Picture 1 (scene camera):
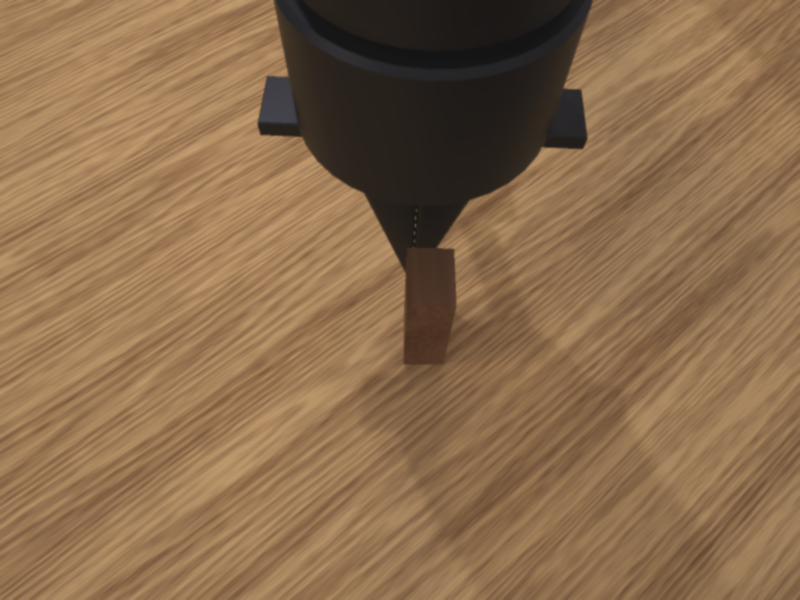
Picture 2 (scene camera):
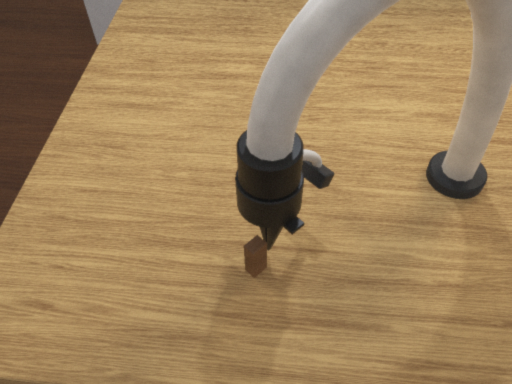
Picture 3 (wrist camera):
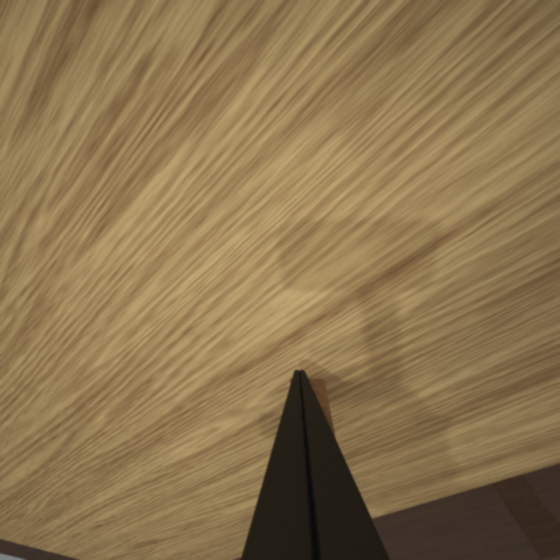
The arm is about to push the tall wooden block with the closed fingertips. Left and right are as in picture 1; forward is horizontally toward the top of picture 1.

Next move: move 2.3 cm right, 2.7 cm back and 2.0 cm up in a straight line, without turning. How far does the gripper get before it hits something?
About 1.9 cm
